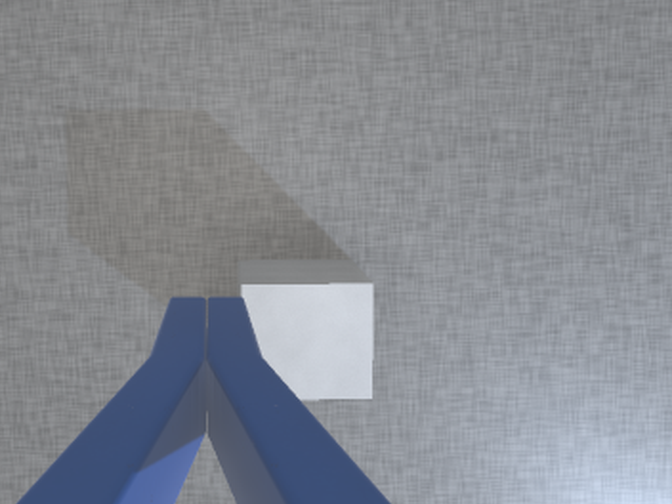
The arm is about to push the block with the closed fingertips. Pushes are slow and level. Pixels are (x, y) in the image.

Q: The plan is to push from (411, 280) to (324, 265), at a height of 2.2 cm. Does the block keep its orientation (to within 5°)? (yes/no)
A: no
